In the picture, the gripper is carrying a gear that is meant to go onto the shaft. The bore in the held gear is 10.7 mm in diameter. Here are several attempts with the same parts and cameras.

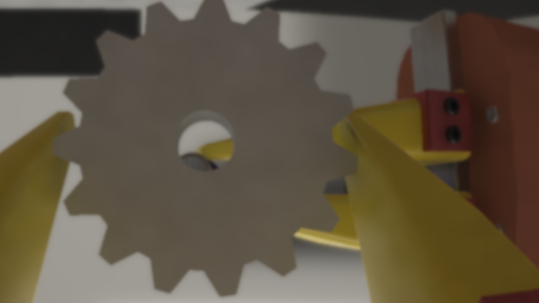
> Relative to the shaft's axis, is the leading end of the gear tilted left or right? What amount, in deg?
1.5° left

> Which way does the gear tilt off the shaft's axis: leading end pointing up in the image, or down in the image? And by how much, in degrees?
0.1° up

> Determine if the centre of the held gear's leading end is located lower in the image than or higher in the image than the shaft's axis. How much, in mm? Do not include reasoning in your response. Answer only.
3.4 mm higher

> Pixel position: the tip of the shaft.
[191, 172]

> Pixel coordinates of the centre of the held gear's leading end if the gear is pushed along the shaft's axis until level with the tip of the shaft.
[209, 157]

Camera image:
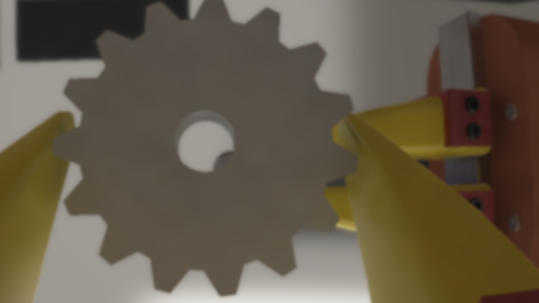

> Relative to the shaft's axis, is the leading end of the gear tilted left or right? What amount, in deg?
6.9° left

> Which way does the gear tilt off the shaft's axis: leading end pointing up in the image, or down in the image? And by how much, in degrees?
2.1° down

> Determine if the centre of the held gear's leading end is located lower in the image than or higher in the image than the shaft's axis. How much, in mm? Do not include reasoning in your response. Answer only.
2.6 mm higher

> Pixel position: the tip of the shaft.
[230, 168]

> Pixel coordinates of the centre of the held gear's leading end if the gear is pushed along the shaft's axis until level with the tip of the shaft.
[224, 158]

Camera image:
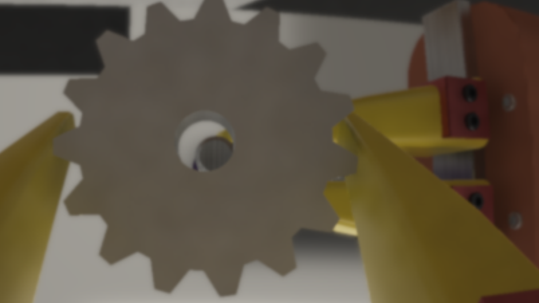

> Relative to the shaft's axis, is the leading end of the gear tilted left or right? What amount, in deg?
0.0°

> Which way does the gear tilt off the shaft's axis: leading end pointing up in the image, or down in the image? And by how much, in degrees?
0.1° up

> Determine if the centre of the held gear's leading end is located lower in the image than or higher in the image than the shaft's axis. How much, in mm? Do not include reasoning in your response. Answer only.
0.1 mm higher

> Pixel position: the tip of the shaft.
[215, 155]

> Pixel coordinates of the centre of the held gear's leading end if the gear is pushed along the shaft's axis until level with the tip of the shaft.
[207, 155]

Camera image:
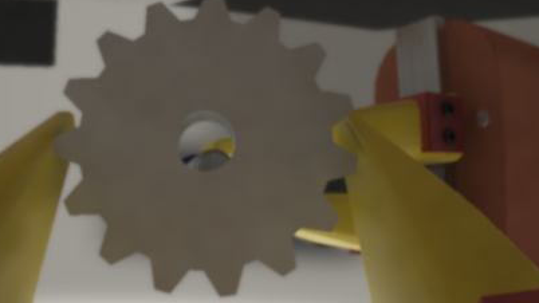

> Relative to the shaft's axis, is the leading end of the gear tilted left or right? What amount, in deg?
8.6° right

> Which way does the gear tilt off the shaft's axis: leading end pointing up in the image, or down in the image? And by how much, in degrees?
0.4° down

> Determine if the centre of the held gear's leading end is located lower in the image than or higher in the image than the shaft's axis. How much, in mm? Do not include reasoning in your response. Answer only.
3.4 mm higher

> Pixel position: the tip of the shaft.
[214, 169]

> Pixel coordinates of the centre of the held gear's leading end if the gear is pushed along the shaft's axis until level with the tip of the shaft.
[199, 153]

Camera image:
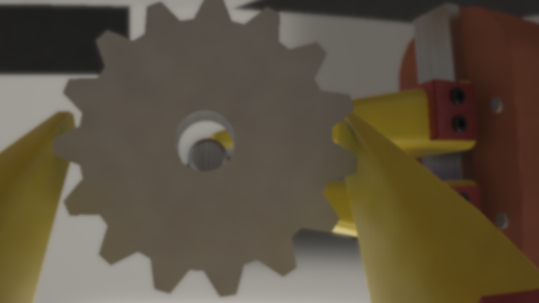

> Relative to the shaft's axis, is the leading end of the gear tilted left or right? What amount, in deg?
0.0°

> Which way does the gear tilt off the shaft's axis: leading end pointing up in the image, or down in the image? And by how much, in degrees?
0.0°

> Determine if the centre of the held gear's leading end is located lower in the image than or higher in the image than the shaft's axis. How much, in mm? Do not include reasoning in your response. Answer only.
0.0 mm

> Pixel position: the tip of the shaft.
[207, 157]

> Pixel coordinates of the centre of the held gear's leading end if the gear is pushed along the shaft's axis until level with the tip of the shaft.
[207, 157]

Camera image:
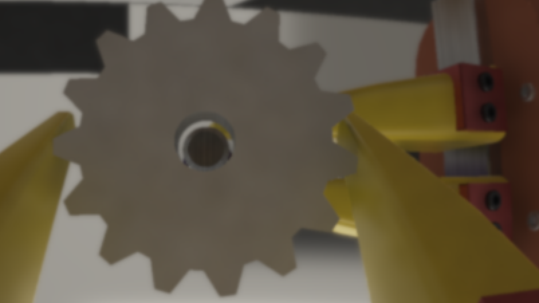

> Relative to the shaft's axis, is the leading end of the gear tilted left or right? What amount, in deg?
0.0°

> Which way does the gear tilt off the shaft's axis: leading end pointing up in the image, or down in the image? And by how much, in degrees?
0.0°

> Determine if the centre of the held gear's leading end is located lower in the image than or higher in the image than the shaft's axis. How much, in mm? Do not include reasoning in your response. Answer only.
0.1 mm higher

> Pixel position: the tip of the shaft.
[205, 149]

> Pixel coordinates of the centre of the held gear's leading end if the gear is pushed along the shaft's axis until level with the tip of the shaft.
[206, 148]

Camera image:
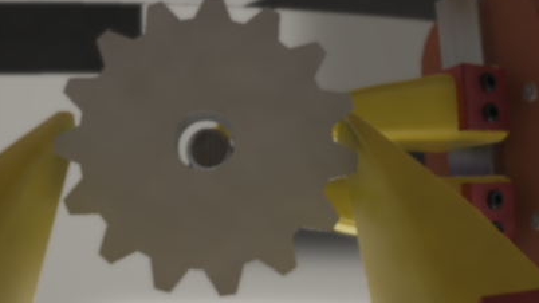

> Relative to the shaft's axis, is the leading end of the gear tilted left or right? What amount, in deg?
1.4° left

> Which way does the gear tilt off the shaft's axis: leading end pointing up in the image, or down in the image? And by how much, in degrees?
0.7° down

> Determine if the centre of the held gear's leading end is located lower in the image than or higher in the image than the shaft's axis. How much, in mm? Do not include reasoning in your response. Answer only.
0.1 mm higher

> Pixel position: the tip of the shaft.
[208, 149]

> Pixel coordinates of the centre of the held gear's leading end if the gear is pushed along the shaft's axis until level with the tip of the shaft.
[206, 149]
